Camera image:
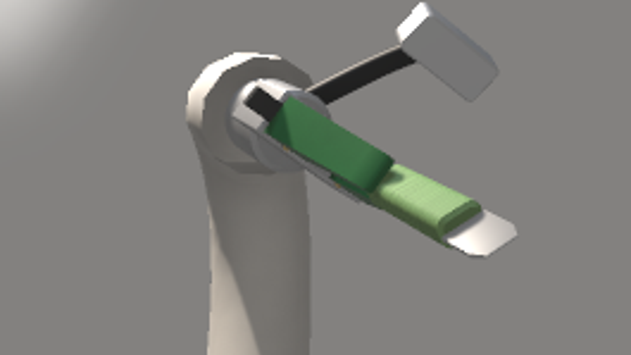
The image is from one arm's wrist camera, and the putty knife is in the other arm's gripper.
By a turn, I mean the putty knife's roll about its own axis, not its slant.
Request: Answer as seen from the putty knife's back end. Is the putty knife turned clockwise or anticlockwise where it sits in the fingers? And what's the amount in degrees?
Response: 27° anticlockwise
